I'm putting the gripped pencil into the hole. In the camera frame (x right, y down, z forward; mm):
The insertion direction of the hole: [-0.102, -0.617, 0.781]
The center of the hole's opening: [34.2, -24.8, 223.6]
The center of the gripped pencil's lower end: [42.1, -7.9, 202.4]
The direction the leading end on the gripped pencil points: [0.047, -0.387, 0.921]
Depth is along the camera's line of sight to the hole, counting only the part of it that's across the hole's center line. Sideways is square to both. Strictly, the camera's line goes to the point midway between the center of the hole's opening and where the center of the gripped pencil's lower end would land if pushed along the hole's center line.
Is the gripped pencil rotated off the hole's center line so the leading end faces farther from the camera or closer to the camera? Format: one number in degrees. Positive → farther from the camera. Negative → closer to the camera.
+18

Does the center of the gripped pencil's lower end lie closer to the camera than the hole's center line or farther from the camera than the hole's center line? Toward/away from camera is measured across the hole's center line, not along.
farther

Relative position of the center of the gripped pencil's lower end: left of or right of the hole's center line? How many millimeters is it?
right, 5 mm

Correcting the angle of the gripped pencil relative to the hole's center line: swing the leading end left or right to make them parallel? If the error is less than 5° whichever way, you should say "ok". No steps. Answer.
ok
